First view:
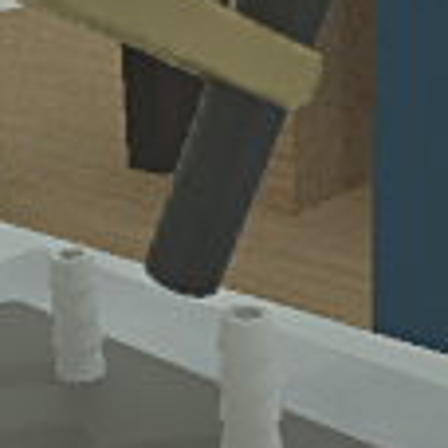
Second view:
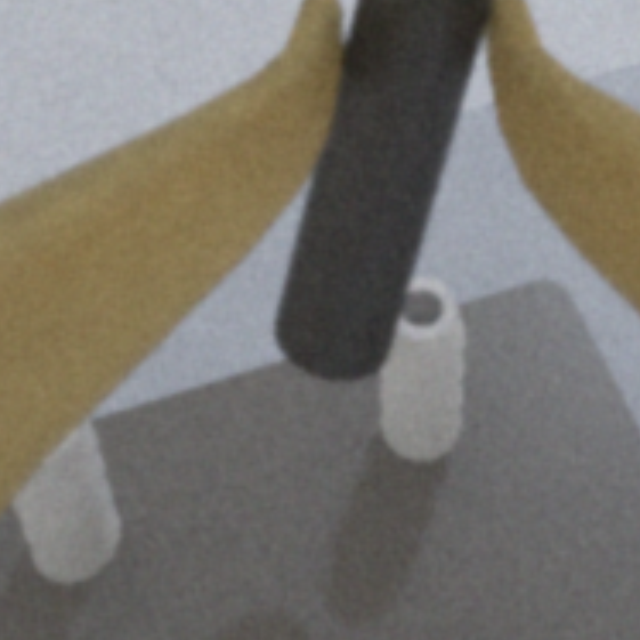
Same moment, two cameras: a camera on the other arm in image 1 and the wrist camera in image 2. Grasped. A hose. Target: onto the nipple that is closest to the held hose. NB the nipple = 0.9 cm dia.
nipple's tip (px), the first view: [246, 313]
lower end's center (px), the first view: [180, 276]
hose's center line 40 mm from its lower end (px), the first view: [275, 22]
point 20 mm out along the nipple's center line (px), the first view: [242, 179]
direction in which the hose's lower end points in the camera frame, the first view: [-0.28, 0.88, 0.38]
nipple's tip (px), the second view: [421, 307]
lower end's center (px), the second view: [331, 338]
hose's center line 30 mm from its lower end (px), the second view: [404, 72]
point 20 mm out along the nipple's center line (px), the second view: [422, 181]
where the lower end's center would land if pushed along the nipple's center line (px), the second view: [333, 360]
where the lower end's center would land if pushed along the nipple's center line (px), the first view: [181, 300]
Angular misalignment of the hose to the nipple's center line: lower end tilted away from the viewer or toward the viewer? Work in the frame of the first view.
away
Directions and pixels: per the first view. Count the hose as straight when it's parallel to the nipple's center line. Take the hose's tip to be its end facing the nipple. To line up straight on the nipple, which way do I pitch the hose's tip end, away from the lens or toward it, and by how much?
Toward the lens, 5°
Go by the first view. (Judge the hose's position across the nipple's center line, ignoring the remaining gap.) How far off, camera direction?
5 mm too far from the camera.
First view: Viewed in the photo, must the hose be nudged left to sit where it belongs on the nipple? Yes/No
No
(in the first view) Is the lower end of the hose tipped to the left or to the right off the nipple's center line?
left
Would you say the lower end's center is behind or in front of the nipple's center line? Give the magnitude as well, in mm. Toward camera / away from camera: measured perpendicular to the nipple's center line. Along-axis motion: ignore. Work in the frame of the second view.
in front, 5 mm
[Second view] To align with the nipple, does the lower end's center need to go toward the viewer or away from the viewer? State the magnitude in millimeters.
away, 5 mm
